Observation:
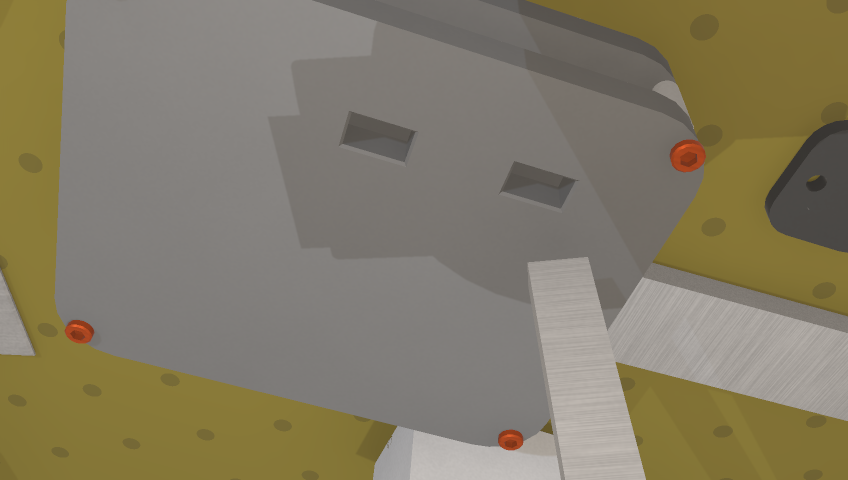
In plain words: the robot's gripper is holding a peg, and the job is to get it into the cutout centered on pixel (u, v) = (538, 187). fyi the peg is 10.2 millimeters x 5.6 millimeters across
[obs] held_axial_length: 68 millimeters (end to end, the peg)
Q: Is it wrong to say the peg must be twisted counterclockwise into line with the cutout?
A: Yes
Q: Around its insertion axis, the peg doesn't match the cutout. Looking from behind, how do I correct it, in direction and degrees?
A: Clockwise by 23.5°
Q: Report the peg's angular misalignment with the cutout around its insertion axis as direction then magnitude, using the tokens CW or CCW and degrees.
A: CCW 23.5
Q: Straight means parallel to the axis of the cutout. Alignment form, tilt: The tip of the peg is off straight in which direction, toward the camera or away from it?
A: The tip is off straight by 2.3° toward the camera.
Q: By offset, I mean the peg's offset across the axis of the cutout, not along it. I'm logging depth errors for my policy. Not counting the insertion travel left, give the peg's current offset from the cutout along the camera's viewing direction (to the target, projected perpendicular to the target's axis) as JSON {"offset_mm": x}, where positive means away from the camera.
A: {"offset_mm": 12.0}
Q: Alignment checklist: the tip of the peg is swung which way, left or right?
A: left
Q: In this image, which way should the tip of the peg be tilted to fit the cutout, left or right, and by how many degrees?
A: Right, 4.1 degrees
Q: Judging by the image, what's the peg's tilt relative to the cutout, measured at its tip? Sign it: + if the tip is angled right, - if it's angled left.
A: -4.1°
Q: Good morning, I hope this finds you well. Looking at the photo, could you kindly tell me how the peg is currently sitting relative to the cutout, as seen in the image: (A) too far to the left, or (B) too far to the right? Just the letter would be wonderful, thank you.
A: B
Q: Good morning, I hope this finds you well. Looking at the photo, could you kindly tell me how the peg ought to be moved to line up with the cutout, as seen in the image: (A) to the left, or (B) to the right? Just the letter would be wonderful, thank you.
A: A
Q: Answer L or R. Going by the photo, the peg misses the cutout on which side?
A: R
